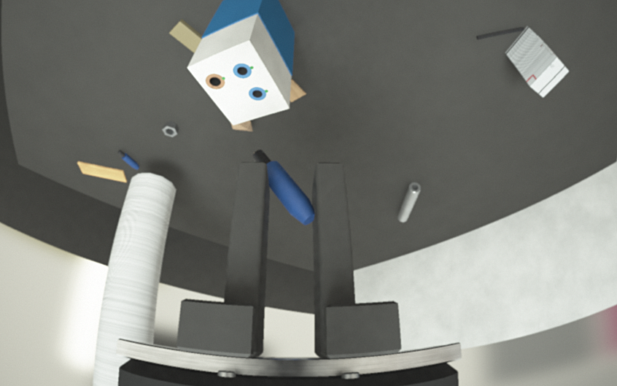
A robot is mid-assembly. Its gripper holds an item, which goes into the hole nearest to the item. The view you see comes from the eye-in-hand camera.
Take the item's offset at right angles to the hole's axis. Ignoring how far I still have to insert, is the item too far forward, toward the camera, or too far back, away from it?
It's too far forward.
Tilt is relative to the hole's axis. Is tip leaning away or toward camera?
away
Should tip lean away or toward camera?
toward
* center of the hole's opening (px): x=257, y=93
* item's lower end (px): x=257, y=153
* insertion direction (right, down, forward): [0.05, -0.84, 0.54]
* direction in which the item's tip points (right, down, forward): [-0.55, -0.68, 0.48]
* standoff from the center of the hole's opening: 44 mm
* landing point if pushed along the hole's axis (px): x=266, y=90
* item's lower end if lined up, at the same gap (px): x=246, y=156
